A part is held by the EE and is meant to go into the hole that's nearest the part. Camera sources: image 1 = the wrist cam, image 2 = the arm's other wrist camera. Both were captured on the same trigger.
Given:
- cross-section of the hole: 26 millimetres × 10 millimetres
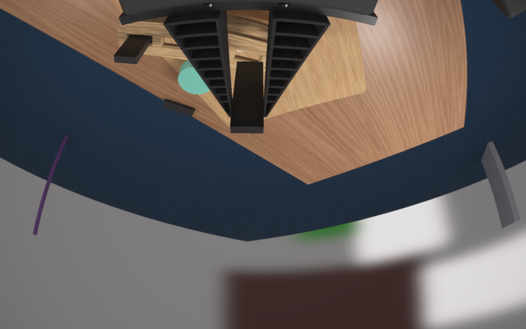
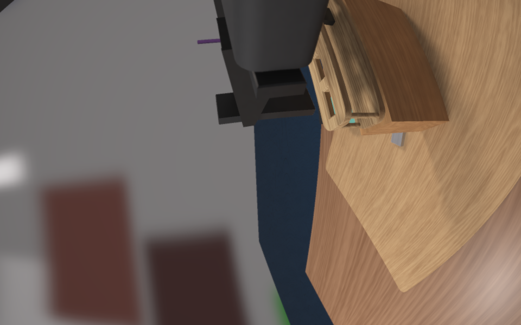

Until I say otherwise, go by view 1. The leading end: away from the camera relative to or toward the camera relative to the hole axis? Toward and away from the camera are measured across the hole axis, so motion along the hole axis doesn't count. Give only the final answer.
Toward

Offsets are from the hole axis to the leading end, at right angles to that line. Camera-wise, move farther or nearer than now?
Farther

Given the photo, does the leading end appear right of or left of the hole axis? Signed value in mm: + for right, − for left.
3

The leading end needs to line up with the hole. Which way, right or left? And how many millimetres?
Left, 3 mm

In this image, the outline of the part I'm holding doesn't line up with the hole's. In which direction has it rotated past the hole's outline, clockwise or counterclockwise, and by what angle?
Counterclockwise, 16°.

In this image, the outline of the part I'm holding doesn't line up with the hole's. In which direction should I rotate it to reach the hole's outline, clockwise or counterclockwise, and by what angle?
Clockwise, 16°.

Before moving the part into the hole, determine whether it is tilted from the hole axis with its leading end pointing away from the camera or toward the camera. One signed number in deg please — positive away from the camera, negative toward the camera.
-2
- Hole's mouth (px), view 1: [247, 57]
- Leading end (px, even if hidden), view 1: [250, 64]
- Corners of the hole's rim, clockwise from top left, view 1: [236, 50], [261, 56], [258, 63], [234, 58]
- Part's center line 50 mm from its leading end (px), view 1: [248, 102]
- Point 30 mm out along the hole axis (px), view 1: [246, 74]
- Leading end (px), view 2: [310, 101]
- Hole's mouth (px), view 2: [328, 102]
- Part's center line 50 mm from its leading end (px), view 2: [251, 105]
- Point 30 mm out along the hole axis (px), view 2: [298, 103]
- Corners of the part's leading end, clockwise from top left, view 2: [306, 88], [315, 109], [313, 114], [304, 93]
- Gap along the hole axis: 22 mm
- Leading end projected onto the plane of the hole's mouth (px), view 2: [332, 100]
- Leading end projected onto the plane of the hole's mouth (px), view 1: [250, 52]
